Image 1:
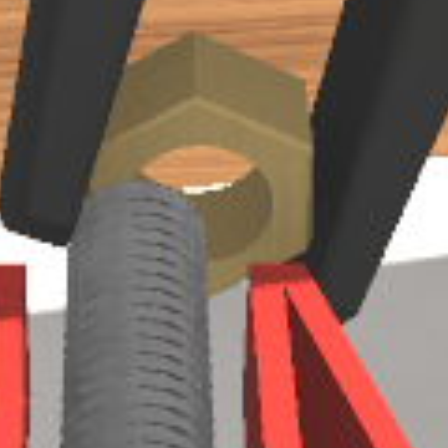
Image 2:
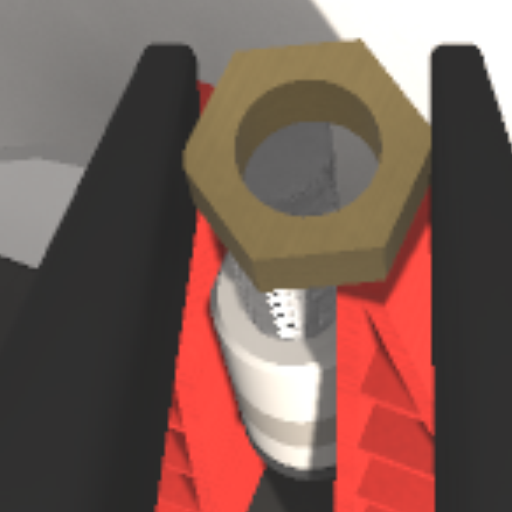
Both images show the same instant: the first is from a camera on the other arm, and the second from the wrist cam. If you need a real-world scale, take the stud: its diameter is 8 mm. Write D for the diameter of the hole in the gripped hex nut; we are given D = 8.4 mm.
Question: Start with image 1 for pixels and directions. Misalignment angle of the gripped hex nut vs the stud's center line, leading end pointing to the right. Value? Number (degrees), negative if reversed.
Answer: 0
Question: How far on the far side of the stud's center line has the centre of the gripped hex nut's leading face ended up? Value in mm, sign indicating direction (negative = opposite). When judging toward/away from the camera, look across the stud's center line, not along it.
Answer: -1.7
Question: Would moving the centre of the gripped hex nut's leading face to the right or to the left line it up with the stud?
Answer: left
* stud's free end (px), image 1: (136, 232)
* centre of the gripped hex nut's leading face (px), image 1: (199, 206)
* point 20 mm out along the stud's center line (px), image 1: (135, 40)
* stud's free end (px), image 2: (268, 141)
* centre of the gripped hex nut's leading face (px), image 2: (312, 186)
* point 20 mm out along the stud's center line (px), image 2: (246, 6)
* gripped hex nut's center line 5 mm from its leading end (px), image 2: (309, 157)
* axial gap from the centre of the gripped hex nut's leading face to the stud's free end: 0.2 mm
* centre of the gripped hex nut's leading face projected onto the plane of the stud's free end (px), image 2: (312, 187)
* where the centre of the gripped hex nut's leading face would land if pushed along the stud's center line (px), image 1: (199, 207)
